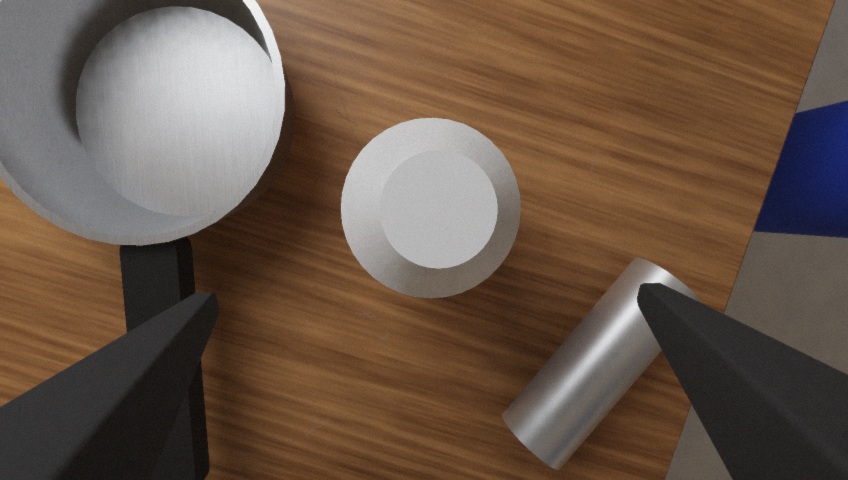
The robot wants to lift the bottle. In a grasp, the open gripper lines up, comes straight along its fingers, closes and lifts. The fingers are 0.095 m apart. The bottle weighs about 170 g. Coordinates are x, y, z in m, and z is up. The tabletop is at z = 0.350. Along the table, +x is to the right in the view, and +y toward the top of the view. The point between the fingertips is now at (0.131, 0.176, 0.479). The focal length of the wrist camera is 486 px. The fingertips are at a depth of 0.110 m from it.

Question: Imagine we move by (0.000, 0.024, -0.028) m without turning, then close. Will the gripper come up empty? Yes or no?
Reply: No
